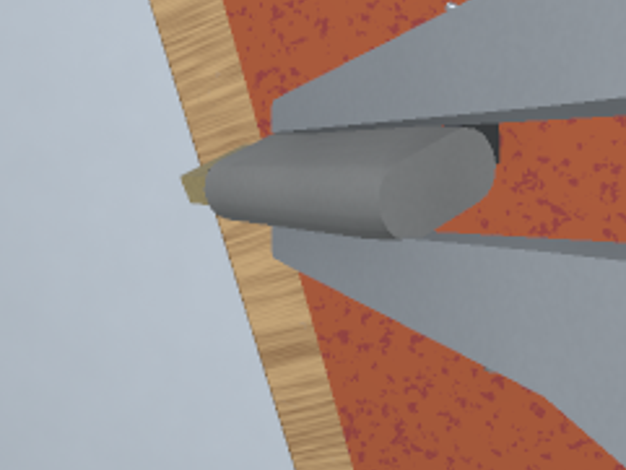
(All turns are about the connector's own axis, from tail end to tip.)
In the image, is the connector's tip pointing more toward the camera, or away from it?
Away
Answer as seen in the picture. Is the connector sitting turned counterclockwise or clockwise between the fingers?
Counterclockwise
